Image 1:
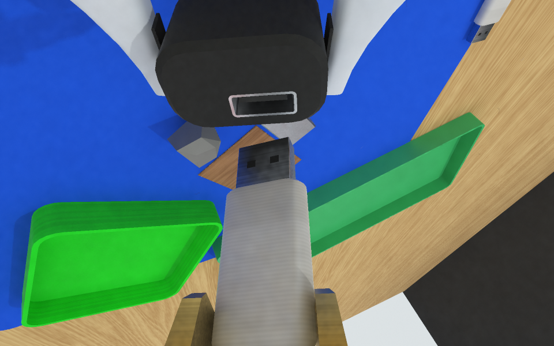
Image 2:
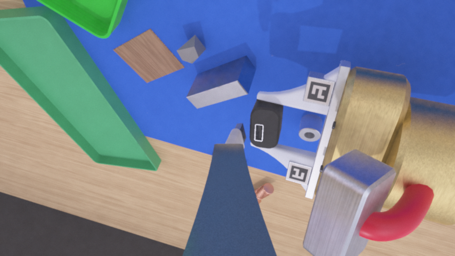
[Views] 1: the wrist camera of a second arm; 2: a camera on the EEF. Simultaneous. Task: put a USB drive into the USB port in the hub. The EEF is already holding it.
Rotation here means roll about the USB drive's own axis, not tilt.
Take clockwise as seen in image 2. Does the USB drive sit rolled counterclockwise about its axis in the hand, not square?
Yes
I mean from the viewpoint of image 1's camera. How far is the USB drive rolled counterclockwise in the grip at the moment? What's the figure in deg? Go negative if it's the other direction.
14
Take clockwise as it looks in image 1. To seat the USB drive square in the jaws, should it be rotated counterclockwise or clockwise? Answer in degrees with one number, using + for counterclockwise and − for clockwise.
-14
